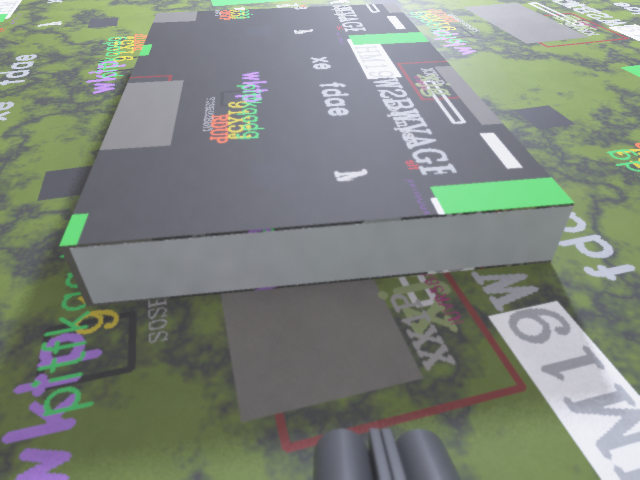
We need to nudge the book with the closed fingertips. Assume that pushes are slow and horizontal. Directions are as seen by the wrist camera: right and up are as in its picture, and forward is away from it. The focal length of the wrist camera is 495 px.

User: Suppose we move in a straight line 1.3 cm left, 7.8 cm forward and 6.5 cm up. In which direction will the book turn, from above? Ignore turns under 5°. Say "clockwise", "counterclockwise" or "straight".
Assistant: straight

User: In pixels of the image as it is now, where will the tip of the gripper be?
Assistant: (312, 169)

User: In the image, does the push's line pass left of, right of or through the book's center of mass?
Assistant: Through it
